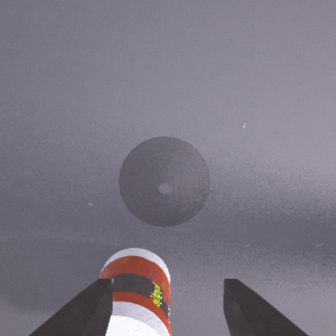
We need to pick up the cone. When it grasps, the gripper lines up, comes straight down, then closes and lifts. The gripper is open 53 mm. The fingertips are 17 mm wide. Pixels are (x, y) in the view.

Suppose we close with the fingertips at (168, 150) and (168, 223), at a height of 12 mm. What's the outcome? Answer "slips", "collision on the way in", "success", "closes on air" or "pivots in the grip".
slips
